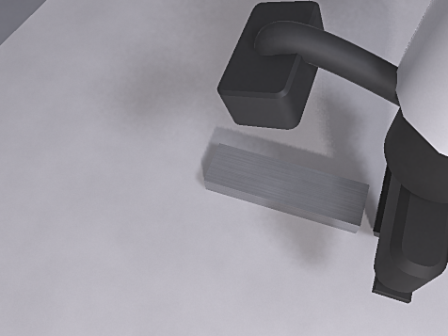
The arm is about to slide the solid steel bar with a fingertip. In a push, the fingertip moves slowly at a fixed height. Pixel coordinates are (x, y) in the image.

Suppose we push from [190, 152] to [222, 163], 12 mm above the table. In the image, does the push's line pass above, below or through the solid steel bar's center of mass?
Through it

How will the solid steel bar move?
It slides along with almost no turn.
